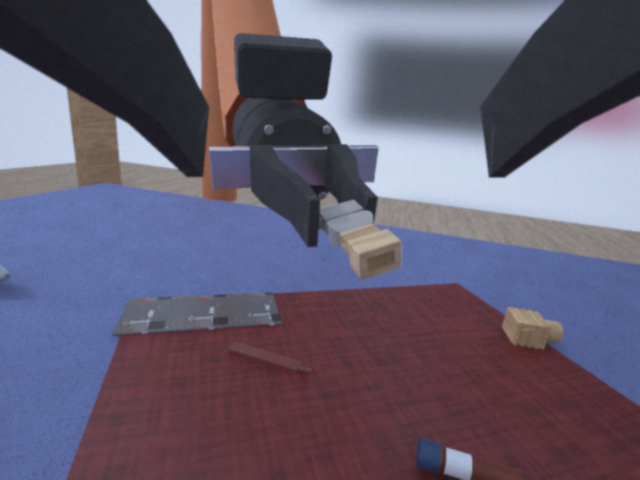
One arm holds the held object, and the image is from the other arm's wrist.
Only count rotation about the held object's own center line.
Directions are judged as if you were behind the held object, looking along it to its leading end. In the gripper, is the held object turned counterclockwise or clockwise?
clockwise

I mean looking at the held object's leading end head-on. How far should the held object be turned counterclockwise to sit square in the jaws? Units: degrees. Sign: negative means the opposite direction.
-11

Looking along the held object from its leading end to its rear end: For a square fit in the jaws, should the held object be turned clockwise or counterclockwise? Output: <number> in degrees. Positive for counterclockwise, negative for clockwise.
-11

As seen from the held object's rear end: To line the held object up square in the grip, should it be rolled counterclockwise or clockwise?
counterclockwise
